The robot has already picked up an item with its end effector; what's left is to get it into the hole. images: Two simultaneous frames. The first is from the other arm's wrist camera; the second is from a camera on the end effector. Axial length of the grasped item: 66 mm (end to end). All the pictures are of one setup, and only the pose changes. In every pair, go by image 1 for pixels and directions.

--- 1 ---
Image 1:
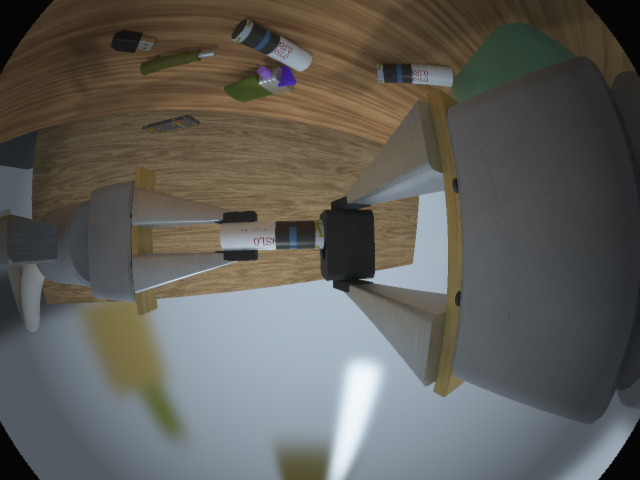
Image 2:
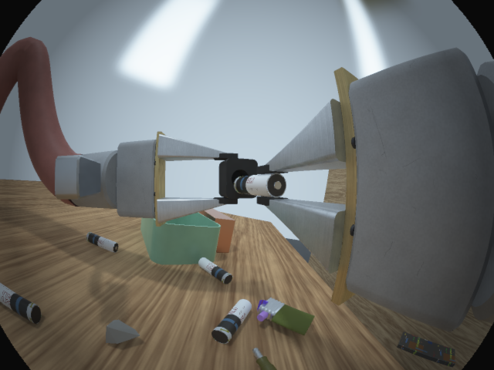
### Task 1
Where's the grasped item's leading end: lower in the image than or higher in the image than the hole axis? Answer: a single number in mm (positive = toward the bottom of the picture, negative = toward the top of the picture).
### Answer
-6.4

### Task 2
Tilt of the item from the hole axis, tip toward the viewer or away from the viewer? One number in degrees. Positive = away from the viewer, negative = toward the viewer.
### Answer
0

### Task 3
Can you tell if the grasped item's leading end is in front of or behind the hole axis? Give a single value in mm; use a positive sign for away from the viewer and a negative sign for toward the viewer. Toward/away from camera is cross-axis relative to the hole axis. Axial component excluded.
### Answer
1.7
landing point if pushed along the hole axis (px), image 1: (323, 234)
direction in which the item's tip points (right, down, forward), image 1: [0.99, -0.03, 0.11]

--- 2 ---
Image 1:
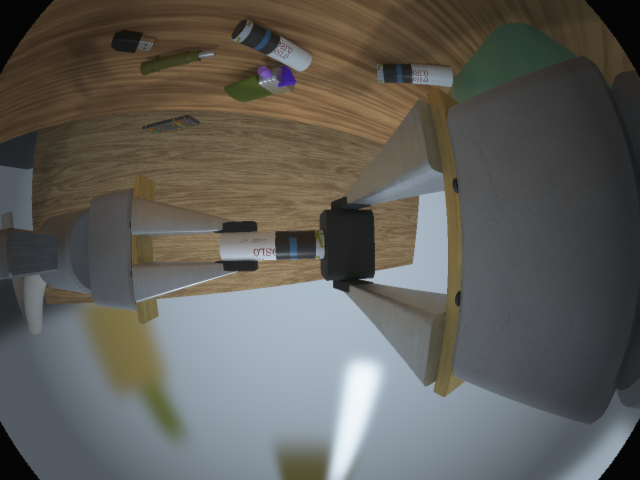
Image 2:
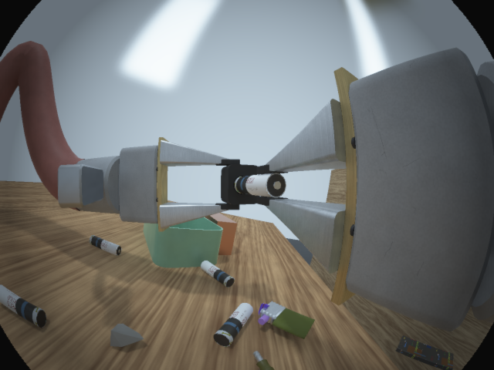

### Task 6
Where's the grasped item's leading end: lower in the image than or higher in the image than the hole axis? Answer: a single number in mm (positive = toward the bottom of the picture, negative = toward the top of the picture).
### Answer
0.0

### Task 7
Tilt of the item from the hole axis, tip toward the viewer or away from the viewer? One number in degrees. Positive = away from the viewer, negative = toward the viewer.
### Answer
0

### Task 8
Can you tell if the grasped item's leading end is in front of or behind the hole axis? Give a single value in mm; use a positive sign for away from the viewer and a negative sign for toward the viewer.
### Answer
0.0
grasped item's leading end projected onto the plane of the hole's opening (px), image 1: (323, 244)
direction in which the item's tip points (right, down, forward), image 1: [0.99, -0.03, 0.11]
